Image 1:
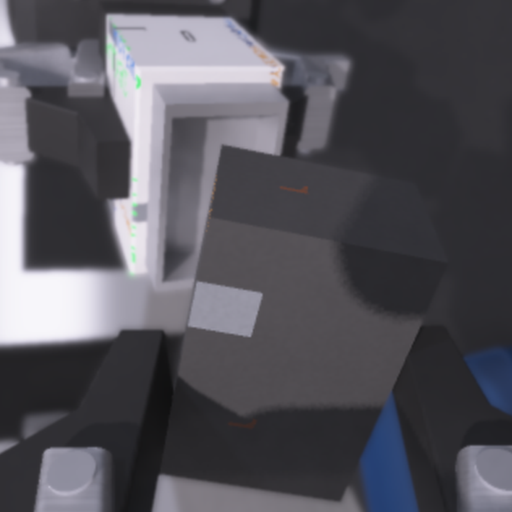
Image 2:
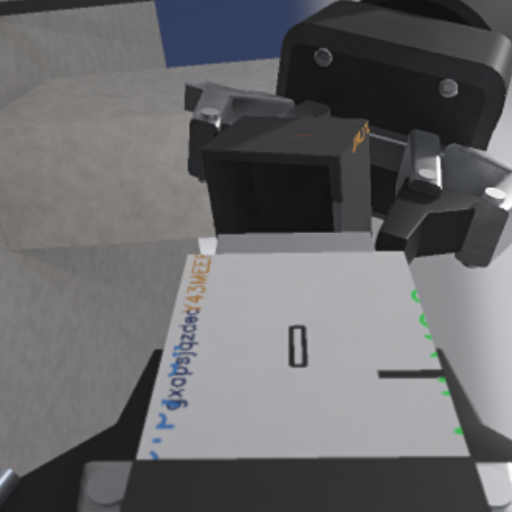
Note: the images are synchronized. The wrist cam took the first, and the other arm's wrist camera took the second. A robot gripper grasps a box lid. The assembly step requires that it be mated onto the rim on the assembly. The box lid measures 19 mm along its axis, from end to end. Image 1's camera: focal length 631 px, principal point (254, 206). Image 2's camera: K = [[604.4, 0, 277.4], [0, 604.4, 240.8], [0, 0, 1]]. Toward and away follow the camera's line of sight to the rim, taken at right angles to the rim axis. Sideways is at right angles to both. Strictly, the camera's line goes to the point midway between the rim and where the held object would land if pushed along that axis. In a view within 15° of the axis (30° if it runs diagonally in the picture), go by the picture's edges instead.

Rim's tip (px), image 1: (218, 202)
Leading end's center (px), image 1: (282, 288)
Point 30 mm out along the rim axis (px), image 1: (281, 311)
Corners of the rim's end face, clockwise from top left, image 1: (165, 104), (288, 101), (260, 279), (154, 293)
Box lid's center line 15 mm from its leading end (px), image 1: (284, 360)
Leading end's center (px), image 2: (279, 258)
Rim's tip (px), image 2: (295, 337)
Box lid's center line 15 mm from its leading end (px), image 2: (305, 221)
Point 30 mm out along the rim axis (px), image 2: (292, 239)
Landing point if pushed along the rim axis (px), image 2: (278, 342)
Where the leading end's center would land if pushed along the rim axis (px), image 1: (232, 205)
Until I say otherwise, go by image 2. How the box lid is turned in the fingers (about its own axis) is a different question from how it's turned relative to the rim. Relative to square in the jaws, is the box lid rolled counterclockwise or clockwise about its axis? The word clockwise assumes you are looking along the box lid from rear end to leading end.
Clockwise
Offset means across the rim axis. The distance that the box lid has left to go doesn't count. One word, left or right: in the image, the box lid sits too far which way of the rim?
left
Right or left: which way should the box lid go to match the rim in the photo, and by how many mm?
Right, 2.7 mm
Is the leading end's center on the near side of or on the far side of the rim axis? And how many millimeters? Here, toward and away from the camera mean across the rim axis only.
Far side, 0.8 mm
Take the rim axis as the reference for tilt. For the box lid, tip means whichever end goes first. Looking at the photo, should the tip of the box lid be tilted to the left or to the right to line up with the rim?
To the right.
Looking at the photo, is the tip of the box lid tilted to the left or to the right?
To the left.
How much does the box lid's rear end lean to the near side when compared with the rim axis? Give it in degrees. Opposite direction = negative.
+0.6
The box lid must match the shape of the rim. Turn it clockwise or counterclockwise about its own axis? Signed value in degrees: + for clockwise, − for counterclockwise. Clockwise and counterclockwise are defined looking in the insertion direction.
-4.9
